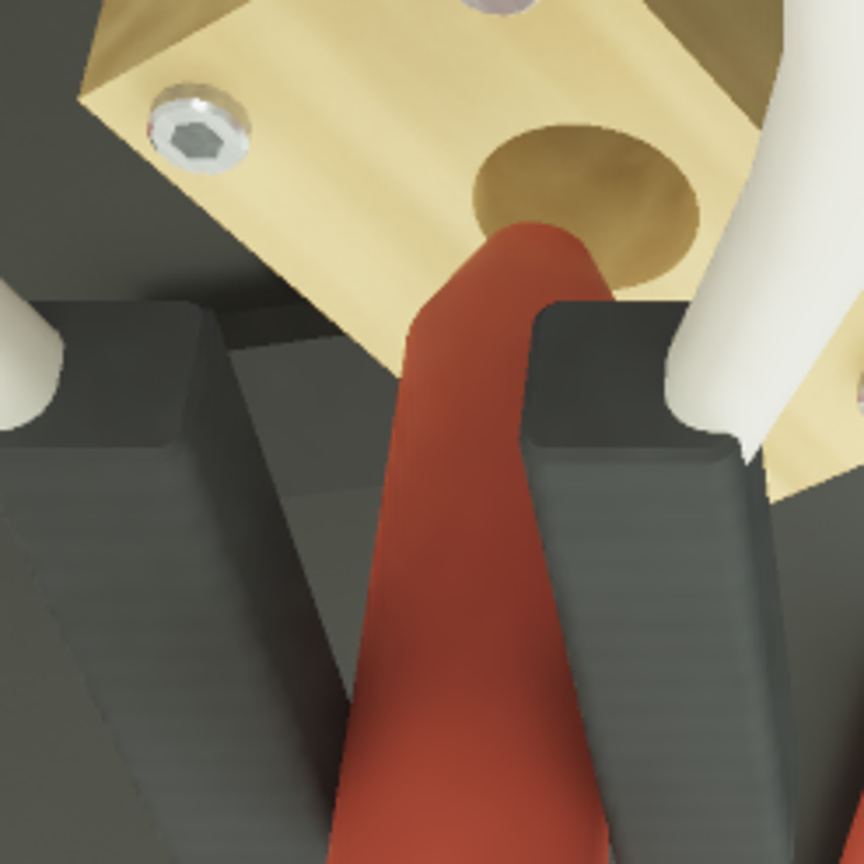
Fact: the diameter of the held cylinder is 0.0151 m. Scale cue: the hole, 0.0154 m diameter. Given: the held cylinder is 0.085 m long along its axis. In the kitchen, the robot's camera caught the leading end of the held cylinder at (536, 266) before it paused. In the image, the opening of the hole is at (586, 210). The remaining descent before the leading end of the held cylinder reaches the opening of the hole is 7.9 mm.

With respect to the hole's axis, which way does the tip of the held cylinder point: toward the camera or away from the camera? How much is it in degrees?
4° away
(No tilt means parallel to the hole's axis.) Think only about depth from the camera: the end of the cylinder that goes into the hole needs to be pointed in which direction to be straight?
Toward the camera
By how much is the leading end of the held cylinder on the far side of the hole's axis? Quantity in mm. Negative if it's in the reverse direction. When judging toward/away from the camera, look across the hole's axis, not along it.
-2.0
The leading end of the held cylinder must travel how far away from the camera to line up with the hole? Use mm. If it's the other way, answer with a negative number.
2.0
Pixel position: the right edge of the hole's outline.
(698, 227)
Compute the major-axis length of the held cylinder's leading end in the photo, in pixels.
116
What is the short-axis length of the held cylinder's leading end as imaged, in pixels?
86
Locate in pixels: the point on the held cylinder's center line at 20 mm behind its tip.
(511, 486)
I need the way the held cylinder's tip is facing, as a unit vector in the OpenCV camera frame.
[-0.03, -0.79, 0.61]
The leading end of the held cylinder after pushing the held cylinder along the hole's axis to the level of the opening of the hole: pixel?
(547, 182)
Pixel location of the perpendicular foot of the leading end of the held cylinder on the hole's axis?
(577, 294)
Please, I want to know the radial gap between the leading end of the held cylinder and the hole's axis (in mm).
3.4
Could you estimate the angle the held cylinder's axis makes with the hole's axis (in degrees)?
4
